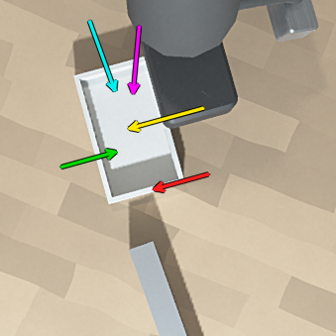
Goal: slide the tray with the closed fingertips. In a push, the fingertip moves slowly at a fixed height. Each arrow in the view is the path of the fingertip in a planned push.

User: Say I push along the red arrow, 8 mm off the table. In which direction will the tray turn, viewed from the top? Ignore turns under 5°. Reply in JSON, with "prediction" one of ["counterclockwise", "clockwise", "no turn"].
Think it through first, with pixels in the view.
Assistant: The push goes from (207, 174) to (154, 189).
In the view, it goes mostly left.
The center of mass is at (129, 130).
The push's line passes below the center of mass.
Pushing left, below the center of mass, turns it clockwise.
Answer: {"prediction": "clockwise"}
